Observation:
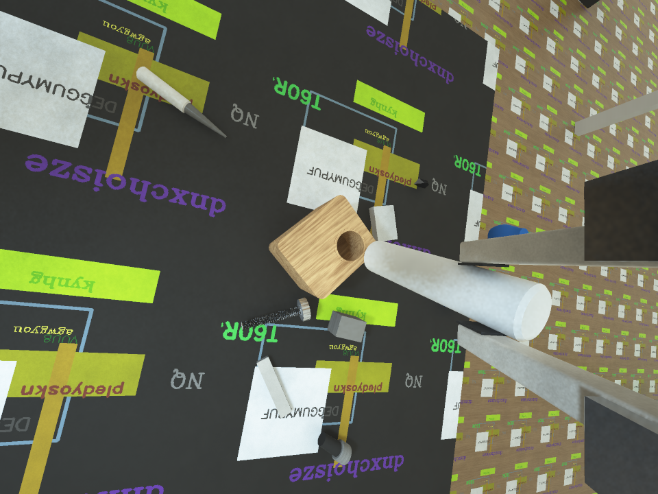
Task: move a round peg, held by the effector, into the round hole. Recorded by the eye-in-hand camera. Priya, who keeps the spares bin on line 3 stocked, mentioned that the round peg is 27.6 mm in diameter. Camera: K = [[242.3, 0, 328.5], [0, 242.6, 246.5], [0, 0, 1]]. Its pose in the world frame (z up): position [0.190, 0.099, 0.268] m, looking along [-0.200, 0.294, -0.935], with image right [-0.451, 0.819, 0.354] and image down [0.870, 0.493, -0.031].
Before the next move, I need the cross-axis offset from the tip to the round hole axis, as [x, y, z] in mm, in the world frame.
[-1.1, -16.9, 0.0]
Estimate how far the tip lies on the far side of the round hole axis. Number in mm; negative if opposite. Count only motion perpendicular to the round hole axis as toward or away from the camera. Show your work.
Tip at (375, 255), round hole at (350, 245)
Gap along the axis ≈ 20.5 mm
Pushed straight in, it lands at (364, 255)
Its miss has a component of 13.3 px away from the camera
Scale that way ≈ 0.95 px/mm
Offset = 13.3 / 0.95 = 14.0 mm
=> 14.0
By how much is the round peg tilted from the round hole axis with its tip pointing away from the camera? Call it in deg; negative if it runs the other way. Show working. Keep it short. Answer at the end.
Tip at (375, 255)
50 mm back along its center line: (420, 272)
If it were straight, that would be at (415, 256)
The difference has a component of 5.3 px away from the camera
At about 1.19 px/mm, that's 5.3 / 1.19 = 4.5 mm
Its tail end leans asin(4.5 / 50) = 5° that way, so its tip points towards the camera
=> -5
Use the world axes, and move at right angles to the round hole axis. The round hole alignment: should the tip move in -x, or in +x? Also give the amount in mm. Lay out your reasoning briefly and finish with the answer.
Move down in the image ≈ -9.7 mm, along [0.86, 0.51, 0.00]
Move away from the camera ≈ -13.9 mm, along [-0.51, 0.86, 0.00]
x: -9.7 × 0.86 + -13.9 × -0.51 = -1.3 mm
=> -x, 1.3 mm
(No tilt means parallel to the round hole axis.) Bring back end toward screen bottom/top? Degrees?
Toward screen top, 13°
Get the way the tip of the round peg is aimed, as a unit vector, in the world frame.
[-0.15, -0.19, -0.97]
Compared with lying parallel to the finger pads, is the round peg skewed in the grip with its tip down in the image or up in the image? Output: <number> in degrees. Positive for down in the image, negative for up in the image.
-12
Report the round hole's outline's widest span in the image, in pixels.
30 px
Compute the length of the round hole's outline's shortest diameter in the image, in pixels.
27 px
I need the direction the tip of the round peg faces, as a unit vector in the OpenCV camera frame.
[-0.43, -0.19, 0.88]
